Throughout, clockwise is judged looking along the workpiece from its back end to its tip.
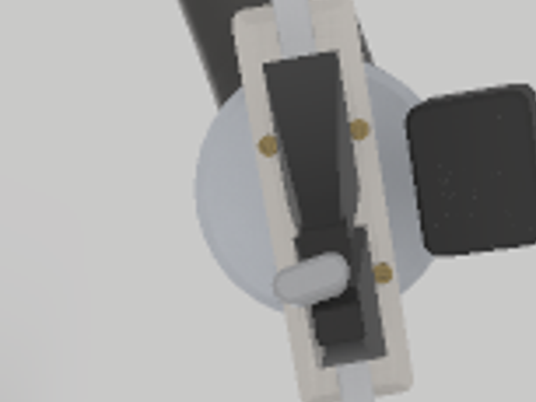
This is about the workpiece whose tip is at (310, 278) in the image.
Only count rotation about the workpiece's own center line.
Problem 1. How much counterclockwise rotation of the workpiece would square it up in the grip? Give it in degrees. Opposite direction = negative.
9
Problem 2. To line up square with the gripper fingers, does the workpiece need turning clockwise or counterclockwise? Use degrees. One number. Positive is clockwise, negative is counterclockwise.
-9
